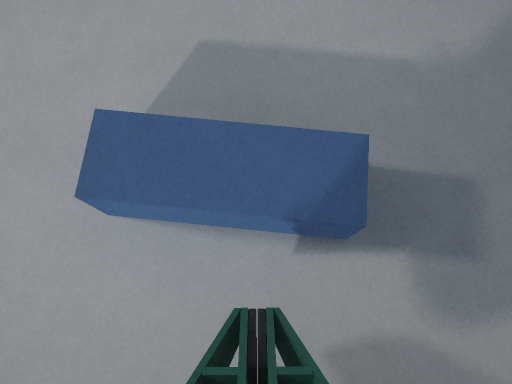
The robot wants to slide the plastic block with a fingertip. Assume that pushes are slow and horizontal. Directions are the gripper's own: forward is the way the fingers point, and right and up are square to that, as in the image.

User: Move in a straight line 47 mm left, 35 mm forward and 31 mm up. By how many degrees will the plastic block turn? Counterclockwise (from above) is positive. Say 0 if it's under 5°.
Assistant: -18

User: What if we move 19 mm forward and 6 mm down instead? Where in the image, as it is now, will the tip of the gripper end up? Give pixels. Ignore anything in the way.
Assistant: (256, 285)

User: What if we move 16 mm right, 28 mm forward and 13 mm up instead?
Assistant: (307, 220)

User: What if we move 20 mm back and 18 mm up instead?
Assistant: (257, 348)
